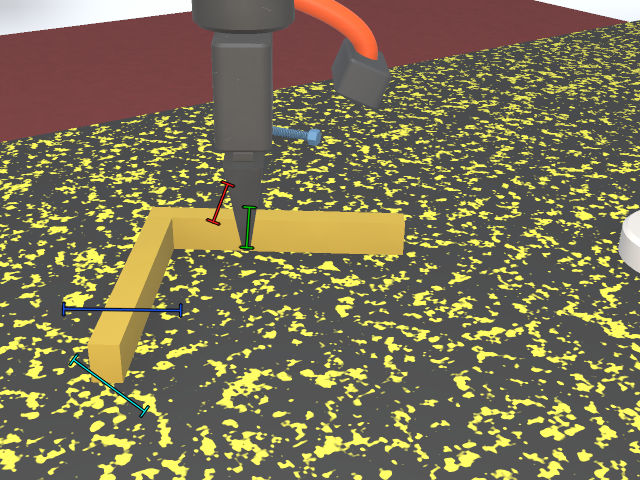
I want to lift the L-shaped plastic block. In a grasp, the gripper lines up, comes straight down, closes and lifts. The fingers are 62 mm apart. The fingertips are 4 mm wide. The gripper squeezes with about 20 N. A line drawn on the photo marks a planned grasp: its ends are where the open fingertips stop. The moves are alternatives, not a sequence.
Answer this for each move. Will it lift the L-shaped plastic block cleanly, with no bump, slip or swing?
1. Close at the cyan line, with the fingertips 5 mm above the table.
No.
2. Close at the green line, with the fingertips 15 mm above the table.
Yes.
